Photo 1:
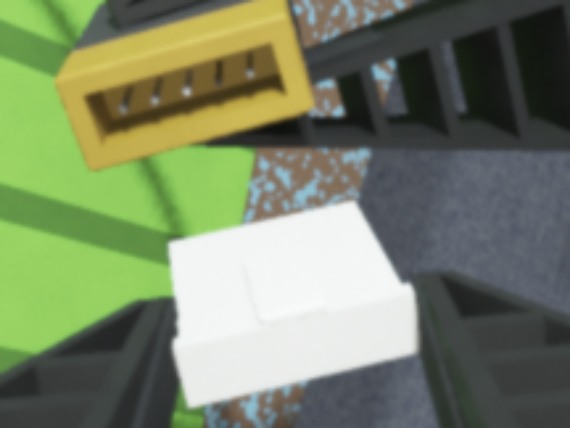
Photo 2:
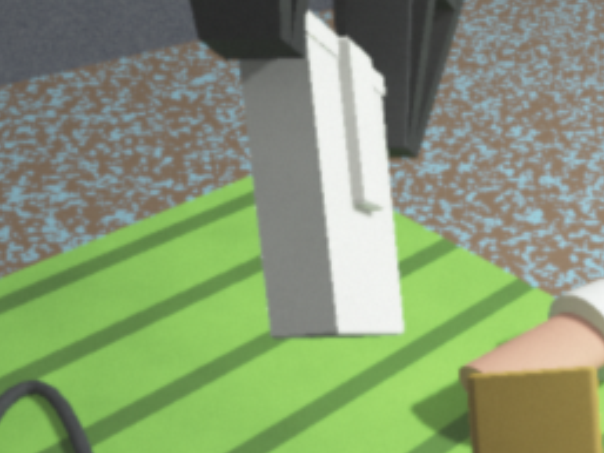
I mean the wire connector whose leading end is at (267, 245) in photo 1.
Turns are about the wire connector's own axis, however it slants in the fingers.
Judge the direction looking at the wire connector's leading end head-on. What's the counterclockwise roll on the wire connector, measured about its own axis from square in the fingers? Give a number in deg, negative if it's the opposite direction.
-5
